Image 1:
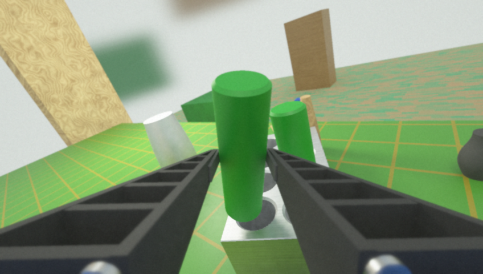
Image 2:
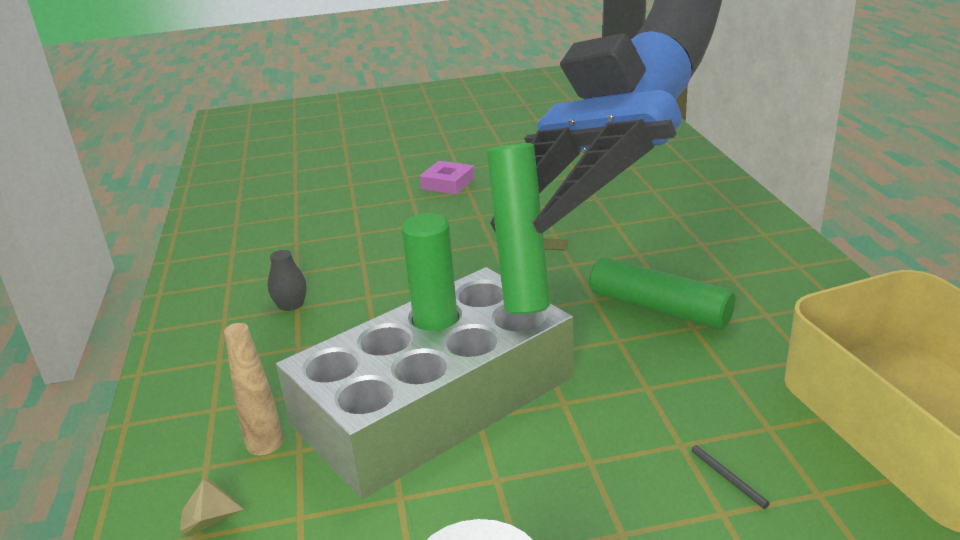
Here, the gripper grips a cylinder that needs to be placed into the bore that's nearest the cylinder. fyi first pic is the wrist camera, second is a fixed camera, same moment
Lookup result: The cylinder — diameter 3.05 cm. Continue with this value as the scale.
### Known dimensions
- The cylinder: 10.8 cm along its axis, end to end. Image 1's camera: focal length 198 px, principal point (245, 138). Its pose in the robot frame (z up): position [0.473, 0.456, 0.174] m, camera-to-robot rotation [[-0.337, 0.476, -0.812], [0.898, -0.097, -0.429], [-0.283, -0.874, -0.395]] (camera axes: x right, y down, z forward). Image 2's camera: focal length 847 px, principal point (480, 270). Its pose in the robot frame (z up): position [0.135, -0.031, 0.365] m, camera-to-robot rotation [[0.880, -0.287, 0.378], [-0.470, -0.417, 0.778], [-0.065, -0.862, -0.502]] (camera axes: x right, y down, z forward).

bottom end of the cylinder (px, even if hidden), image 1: (243, 206)
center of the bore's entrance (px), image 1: (255, 212)
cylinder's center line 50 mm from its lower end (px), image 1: (242, 163)
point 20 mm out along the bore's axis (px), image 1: (249, 193)
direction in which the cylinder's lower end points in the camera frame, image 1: [0.00, 0.79, 0.61]
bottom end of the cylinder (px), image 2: (527, 309)
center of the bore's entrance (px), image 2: (519, 315)
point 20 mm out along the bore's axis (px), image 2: (517, 290)
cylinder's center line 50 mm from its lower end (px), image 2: (519, 235)
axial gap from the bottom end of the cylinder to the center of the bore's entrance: 8 mm
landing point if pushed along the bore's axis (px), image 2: (528, 320)
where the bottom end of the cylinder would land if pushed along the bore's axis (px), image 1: (246, 213)
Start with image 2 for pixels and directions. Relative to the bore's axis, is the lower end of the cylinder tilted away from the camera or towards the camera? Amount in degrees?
towards, 21°
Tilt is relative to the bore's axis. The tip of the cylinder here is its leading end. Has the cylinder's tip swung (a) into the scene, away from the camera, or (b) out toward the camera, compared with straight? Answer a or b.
b
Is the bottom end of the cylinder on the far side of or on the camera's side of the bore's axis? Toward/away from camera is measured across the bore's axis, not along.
camera's side
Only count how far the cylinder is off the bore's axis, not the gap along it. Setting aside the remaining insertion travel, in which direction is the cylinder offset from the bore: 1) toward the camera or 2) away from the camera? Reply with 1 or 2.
1
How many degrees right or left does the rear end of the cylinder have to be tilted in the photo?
3° right.
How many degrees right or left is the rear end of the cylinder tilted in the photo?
3° left.
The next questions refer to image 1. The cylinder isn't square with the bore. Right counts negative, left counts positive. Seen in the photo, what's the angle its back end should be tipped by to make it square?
12°
